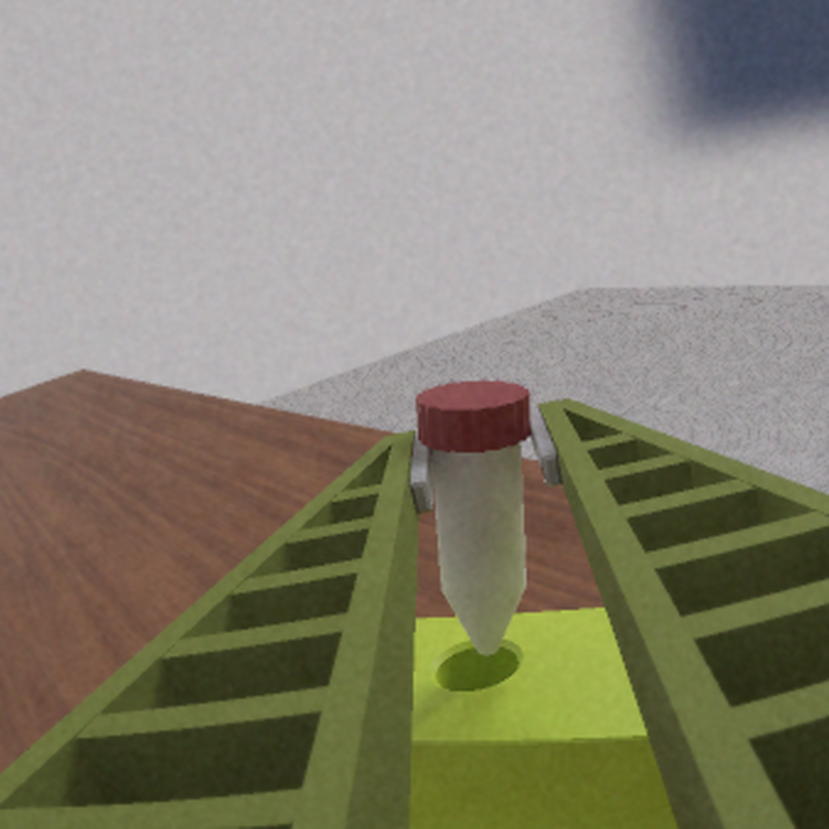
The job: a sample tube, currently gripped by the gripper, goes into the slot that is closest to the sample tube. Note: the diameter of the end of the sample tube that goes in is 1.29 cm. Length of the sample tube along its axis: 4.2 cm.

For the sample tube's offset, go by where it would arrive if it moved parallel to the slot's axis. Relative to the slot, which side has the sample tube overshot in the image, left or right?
Right
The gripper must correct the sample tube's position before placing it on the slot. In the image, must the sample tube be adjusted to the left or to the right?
To the left
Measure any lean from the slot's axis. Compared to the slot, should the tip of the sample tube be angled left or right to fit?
Right.
